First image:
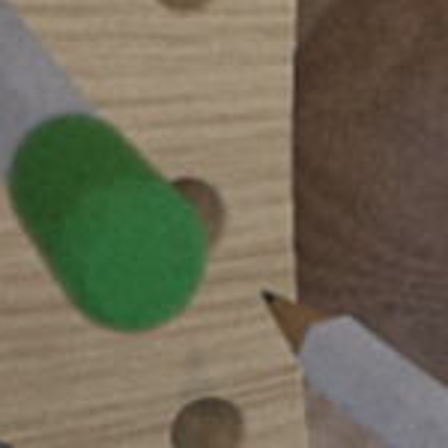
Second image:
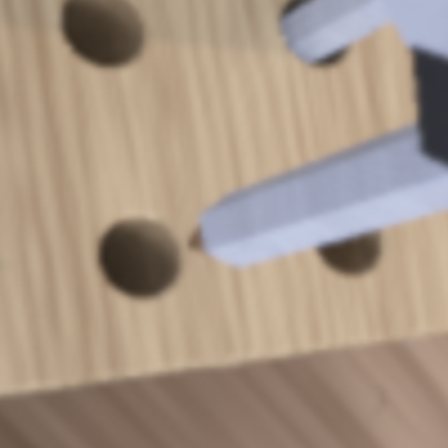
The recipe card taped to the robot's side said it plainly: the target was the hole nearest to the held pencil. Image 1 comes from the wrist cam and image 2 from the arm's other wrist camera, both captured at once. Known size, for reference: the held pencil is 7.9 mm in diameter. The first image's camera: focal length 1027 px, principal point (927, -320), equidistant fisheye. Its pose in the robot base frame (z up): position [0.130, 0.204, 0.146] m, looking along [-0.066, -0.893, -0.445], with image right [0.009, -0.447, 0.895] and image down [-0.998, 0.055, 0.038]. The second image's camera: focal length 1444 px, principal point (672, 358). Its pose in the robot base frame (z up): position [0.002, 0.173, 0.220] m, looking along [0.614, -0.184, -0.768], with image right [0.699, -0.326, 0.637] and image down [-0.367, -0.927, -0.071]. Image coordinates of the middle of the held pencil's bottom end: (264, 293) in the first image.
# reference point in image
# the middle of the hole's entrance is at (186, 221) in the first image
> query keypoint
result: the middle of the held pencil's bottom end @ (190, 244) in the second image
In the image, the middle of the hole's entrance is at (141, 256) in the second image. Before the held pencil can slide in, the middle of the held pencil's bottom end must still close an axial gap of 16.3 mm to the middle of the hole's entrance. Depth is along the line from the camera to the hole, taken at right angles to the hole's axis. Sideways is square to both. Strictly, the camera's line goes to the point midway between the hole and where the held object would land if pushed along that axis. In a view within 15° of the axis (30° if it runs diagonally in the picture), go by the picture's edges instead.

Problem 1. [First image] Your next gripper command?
It's lined up and straight, so slide it straight in.
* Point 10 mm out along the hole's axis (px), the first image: (228, 263)
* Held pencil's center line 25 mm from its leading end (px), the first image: (425, 426)
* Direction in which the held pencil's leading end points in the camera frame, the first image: [-0.90, -0.04, 0.44]
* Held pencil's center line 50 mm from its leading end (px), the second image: (411, 171)
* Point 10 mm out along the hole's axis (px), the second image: (171, 245)
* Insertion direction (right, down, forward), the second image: [-0.64, 0.07, 0.77]
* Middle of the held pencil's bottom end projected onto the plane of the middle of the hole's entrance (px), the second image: (139, 262)
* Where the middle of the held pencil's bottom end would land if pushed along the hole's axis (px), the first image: (192, 223)
